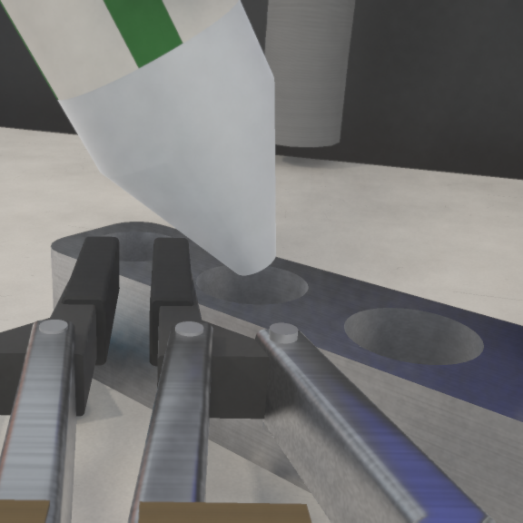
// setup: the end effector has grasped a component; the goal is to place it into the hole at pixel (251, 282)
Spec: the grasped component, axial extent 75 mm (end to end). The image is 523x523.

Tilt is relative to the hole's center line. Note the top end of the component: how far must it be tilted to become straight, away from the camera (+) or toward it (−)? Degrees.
11°

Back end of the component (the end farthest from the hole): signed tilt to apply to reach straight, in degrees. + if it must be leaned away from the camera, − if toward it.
11°

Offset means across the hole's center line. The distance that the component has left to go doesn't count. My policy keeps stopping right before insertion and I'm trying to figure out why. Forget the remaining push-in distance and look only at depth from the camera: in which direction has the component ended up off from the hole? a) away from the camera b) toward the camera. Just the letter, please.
b

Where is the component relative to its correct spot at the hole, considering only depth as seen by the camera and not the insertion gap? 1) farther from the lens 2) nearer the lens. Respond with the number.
2

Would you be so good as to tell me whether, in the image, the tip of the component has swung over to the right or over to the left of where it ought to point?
It has swung 27° over to the right.

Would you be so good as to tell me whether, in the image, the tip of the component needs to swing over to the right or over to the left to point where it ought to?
It needs to swing 27° over to the left.
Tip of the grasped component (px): (255, 261)
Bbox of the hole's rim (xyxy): [196, 264, 307, 304]
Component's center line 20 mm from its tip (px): (199, 153)
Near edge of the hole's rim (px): (250, 304)
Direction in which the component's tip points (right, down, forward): [0.46, 0.80, 0.39]
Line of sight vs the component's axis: 63°
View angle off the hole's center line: 69°
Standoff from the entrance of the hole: 28.5 mm
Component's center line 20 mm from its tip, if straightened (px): (262, 135)
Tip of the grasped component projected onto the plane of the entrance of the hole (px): (246, 418)
